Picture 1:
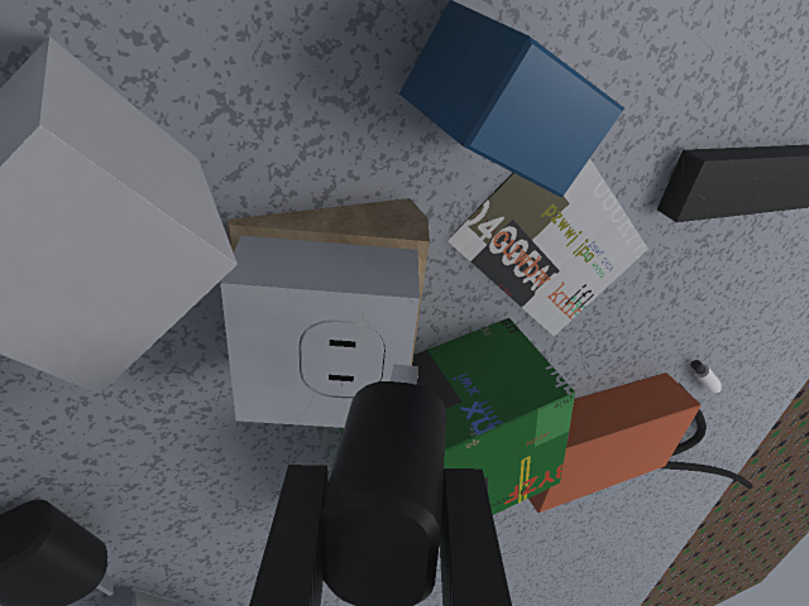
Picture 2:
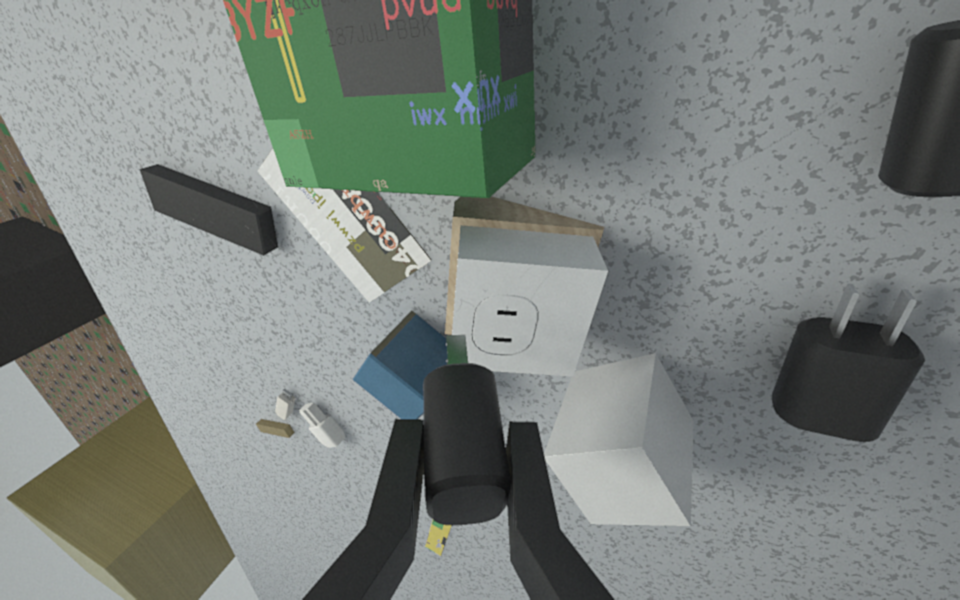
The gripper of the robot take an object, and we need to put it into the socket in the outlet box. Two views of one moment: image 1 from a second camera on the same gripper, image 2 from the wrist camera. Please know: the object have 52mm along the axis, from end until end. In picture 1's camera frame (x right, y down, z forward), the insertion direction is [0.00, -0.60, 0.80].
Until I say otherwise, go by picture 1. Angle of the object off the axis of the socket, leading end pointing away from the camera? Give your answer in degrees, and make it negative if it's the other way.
8

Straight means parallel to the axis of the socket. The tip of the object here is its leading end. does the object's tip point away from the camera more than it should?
yes

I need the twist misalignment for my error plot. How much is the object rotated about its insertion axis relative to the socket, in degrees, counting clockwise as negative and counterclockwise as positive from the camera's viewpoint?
3°

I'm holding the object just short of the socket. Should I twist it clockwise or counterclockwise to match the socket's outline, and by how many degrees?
Clockwise, 3 degrees.

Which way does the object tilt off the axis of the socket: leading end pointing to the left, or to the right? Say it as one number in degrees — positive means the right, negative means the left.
6

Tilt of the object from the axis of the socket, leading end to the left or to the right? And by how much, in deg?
right, 6°

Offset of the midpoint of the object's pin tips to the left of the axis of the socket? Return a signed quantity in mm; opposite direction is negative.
-17.0

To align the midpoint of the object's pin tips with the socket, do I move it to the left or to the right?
left

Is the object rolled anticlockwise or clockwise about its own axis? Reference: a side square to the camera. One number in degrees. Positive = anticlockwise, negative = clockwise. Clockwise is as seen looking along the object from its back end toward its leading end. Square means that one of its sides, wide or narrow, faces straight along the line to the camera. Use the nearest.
5

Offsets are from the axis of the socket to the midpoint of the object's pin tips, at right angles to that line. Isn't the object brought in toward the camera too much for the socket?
Yes

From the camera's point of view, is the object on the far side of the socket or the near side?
The near side
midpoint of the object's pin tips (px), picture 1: (405, 387)
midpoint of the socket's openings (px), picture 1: (341, 361)
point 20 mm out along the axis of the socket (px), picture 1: (334, 417)
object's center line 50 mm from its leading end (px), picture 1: (377, 554)
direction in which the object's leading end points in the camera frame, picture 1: [0.10, -0.48, 0.87]
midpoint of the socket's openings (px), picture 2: (504, 326)
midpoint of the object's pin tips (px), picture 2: (455, 347)
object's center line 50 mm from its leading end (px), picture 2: (467, 500)
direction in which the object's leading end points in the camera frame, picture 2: [-0.10, -0.71, 0.70]
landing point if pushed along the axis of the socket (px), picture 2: (457, 327)
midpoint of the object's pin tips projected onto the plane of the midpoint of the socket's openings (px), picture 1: (404, 359)

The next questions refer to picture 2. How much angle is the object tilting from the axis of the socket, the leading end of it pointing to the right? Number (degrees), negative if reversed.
-6
